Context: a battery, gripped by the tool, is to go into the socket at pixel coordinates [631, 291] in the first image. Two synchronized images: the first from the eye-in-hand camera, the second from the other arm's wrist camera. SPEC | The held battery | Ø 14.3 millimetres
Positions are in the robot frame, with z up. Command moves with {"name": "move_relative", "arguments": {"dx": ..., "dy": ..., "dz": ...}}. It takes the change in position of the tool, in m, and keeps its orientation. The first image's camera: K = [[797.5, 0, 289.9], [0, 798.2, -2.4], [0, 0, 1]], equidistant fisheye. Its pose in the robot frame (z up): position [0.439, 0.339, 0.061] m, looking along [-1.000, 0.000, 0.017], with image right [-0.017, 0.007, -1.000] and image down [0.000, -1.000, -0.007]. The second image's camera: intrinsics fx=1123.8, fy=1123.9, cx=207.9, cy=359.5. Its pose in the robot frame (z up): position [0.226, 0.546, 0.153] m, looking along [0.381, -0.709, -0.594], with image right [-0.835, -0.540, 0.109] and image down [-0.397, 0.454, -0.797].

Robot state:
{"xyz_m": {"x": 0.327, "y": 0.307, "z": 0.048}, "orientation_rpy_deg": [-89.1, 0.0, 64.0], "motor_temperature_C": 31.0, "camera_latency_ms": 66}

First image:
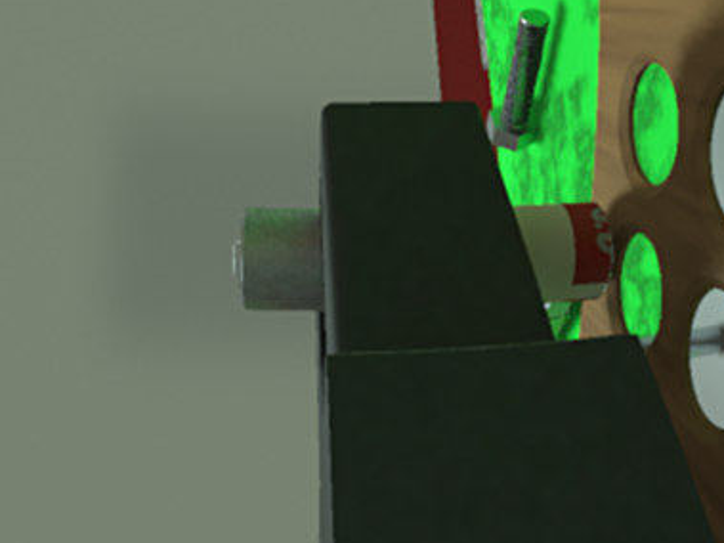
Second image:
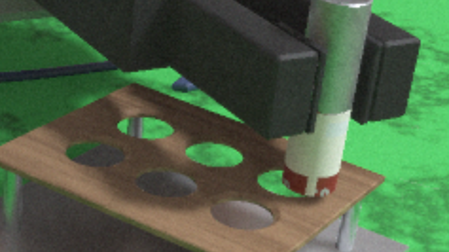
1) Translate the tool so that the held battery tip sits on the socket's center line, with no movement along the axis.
{"name": "move_relative", "arguments": {"dx": 0.008, "dy": -0.004, "dz": 0.000}}

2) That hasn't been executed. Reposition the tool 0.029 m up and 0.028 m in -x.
{"name": "move_relative", "arguments": {"dx": -0.028, "dy": 0.000, "dz": 0.029}}
